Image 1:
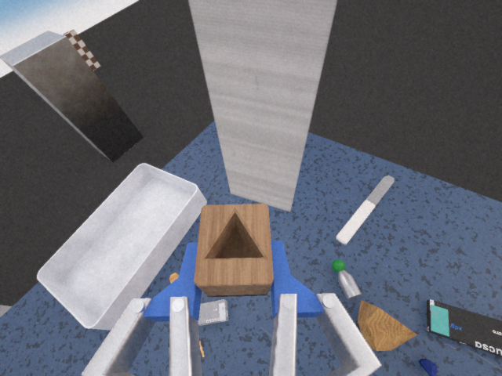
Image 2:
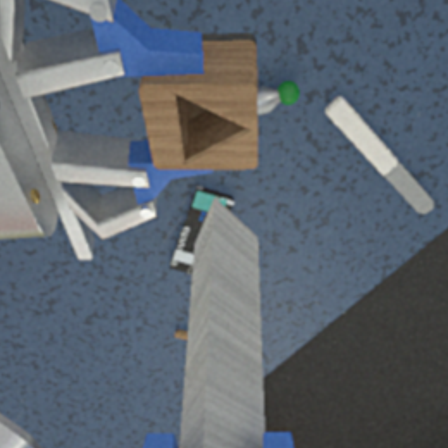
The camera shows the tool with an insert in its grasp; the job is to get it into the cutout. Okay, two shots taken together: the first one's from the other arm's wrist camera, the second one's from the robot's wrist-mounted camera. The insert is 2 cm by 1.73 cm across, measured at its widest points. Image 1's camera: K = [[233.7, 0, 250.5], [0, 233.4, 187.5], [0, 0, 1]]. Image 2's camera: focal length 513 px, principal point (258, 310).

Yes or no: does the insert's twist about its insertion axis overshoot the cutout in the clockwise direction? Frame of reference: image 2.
Yes
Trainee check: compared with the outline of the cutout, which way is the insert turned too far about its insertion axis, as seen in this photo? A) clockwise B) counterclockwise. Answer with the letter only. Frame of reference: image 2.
A
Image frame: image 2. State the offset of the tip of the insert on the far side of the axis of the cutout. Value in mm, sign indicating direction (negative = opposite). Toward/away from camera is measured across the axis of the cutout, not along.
11.1
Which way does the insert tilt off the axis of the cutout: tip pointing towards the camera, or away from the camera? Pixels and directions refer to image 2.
Away
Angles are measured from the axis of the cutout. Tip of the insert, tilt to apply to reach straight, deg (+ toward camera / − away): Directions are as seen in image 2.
2°
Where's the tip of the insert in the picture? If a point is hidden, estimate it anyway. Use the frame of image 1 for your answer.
(265, 189)
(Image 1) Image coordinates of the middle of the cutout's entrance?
(234, 240)
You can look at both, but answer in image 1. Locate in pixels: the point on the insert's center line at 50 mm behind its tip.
(269, 13)
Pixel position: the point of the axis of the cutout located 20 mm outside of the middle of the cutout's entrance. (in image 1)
(231, 221)
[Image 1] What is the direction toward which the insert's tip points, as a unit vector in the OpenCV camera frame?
[0.04, 0.54, 0.84]
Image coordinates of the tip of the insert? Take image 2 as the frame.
(222, 225)
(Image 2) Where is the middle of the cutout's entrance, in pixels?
(202, 130)
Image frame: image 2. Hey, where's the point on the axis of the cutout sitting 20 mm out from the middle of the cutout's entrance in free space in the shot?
(198, 171)
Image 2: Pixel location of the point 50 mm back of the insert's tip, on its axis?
(218, 365)
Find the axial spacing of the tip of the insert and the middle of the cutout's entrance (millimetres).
30.4 mm
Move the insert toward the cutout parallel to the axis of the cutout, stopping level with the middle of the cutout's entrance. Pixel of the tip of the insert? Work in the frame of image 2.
(224, 161)
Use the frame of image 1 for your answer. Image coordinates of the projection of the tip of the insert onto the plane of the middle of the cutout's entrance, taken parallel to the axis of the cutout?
(261, 225)
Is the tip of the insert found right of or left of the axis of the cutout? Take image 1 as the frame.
Right
